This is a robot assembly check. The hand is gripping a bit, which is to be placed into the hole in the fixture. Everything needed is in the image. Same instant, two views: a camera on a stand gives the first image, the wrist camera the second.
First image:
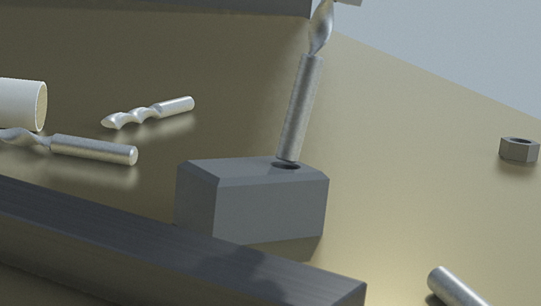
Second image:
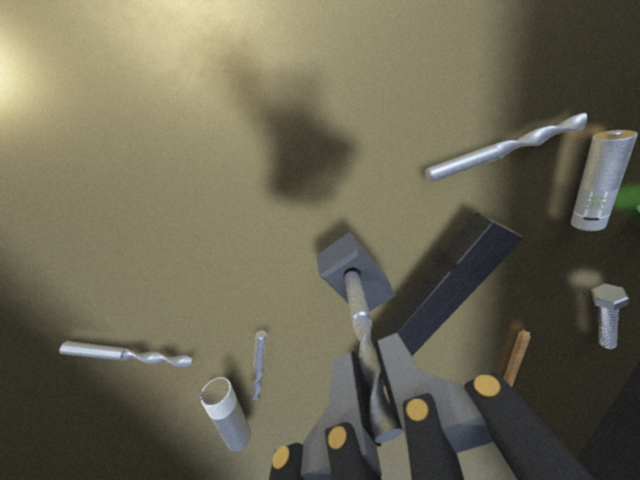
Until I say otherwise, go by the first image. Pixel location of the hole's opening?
x=285, y=165

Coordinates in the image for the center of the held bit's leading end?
x=285, y=160

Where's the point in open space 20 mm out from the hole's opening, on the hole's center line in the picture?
x=292, y=102

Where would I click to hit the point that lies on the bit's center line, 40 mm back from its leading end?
x=318, y=34

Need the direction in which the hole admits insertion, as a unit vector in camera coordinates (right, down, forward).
[-0.11, 0.97, 0.23]

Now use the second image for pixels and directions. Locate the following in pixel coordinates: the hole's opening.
x=352, y=274

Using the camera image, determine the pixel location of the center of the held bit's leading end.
x=351, y=277

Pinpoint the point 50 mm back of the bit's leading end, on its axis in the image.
x=369, y=354

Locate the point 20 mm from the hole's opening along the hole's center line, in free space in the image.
x=361, y=302

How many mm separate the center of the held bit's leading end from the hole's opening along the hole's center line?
1.6 mm

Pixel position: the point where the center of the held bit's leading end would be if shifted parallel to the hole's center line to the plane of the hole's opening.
x=351, y=275

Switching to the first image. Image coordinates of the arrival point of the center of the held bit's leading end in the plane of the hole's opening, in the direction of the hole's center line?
x=285, y=165

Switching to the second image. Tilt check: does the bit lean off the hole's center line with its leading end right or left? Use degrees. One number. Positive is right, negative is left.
2.6

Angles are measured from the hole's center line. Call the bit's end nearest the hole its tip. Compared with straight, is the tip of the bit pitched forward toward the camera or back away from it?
The tip is pitched back away from the camera.

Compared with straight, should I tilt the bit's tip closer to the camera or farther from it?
Closer to the camera.

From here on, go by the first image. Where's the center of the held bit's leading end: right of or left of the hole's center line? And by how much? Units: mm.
Left, 0.2 mm
